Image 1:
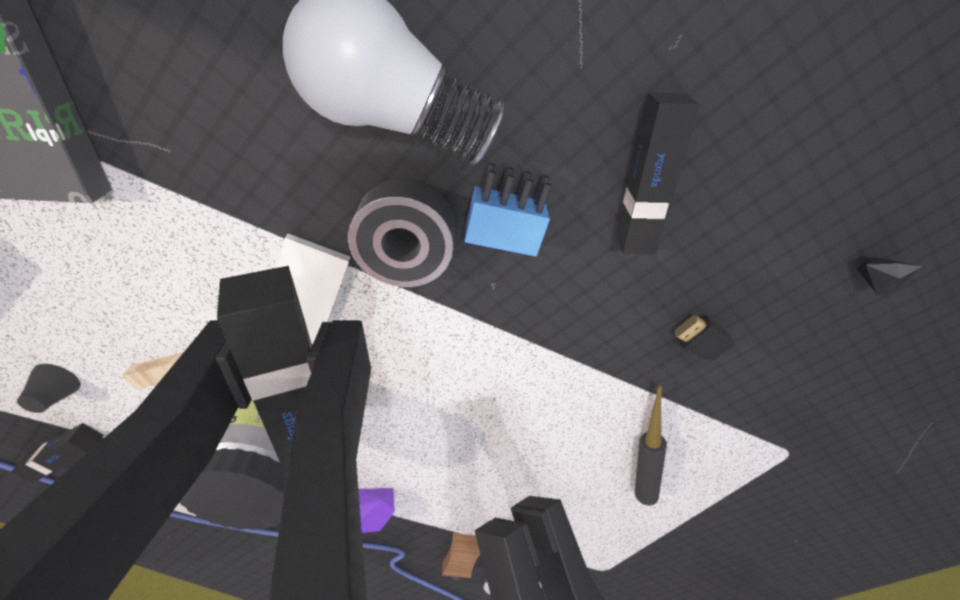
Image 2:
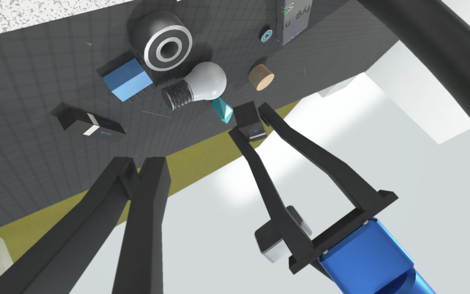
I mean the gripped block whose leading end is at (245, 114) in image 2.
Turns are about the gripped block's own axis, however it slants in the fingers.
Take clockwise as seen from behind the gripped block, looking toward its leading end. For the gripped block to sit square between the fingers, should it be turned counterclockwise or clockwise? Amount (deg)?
Clockwise, 22 degrees

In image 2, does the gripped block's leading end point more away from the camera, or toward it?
Toward
